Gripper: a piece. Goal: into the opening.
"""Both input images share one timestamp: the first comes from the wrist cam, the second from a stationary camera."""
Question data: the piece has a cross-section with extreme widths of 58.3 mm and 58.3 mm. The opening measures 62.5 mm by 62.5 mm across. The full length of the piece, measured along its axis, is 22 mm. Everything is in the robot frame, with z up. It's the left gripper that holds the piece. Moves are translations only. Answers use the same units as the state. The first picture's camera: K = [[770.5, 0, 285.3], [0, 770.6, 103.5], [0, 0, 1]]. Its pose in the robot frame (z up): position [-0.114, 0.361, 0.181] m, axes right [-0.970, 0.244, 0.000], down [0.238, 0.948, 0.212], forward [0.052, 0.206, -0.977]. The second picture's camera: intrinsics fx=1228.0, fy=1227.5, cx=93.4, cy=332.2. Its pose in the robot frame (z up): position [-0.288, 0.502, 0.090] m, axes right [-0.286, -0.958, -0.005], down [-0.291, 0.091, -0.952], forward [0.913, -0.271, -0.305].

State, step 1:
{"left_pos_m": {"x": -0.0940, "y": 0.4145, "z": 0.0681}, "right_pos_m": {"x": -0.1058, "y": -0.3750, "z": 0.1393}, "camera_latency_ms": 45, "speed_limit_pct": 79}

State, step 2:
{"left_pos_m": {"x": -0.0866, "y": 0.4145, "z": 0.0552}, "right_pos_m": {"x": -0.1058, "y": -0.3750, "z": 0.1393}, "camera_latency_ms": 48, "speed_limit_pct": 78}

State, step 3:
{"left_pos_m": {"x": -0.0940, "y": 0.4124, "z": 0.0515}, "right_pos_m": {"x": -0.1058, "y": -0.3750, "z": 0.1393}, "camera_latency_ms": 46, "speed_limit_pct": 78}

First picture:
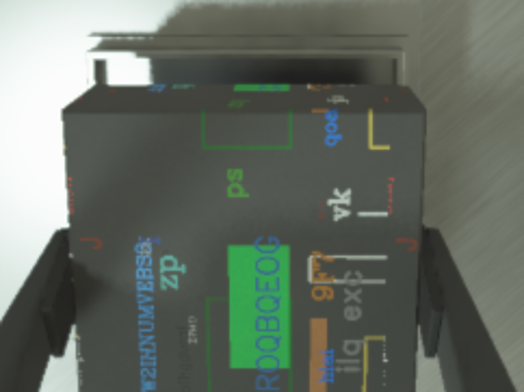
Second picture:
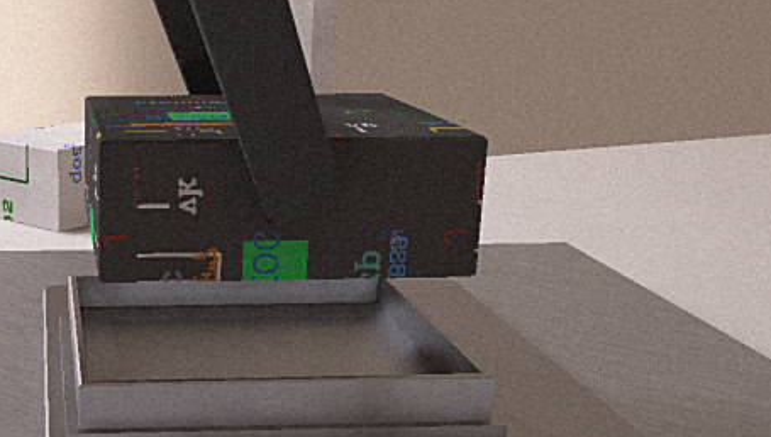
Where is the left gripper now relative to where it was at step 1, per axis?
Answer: {"x": 0.0000, "y": -0.0021, "z": -0.0166}
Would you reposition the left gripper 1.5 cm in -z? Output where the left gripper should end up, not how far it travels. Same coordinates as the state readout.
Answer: {"x": -0.0940, "y": 0.4124, "z": 0.0365}
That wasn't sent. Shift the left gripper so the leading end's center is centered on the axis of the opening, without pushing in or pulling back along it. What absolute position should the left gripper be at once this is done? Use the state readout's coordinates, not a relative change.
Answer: {"x": -0.0924, "y": 0.4117, "z": 0.0515}
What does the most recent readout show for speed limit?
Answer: 78%
